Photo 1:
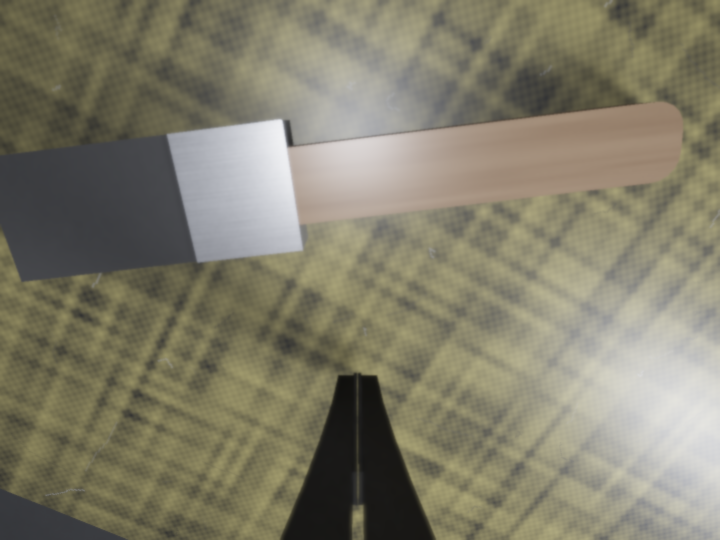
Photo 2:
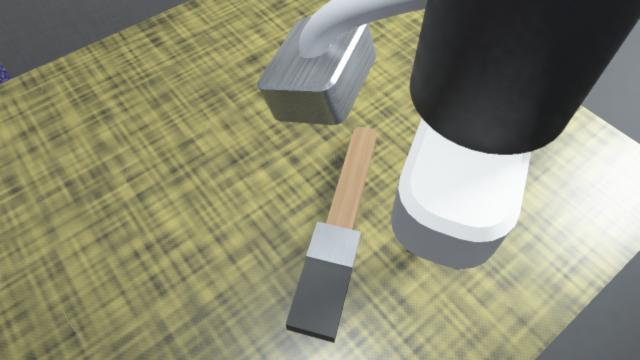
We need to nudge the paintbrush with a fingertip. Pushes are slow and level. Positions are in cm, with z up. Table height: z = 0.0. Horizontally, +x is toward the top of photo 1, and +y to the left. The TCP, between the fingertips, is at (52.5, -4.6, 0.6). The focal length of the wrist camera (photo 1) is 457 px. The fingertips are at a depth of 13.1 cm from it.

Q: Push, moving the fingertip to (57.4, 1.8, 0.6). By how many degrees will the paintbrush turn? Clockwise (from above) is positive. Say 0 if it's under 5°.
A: 11

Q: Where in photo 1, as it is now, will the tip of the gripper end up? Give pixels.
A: (101, 215)

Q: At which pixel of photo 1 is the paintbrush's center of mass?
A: (300, 183)

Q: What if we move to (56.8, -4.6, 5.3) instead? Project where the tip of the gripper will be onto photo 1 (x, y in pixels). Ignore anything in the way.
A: (357, 313)

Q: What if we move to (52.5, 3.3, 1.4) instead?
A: (63, 402)
